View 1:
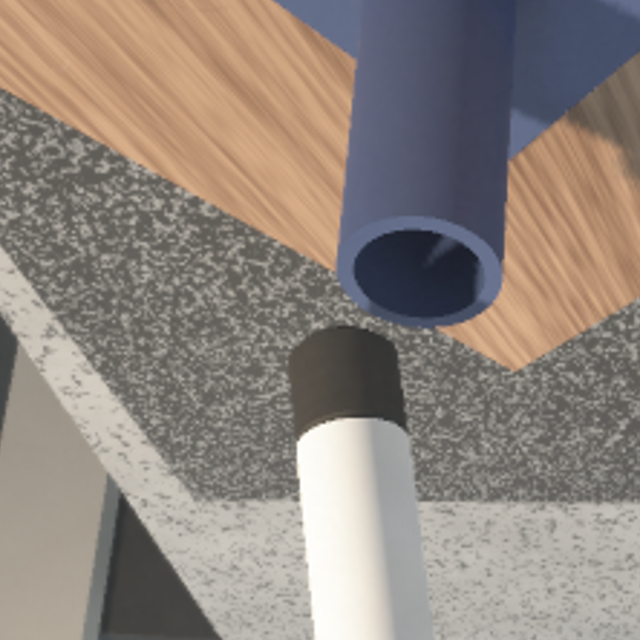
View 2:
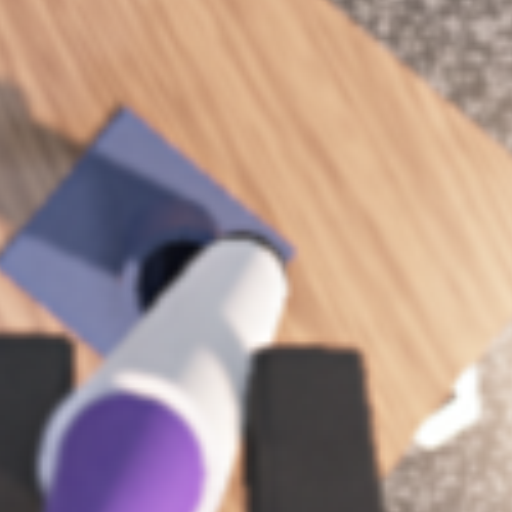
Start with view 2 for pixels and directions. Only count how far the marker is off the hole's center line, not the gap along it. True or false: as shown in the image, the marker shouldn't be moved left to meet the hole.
False
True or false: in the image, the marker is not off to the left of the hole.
True
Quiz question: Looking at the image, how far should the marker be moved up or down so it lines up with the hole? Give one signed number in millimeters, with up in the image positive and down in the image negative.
-4.1 mm
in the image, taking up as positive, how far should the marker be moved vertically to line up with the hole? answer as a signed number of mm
-4.1 mm
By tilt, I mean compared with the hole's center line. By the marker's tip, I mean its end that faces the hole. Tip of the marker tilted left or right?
Right
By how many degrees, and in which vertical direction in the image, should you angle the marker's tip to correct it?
2° up
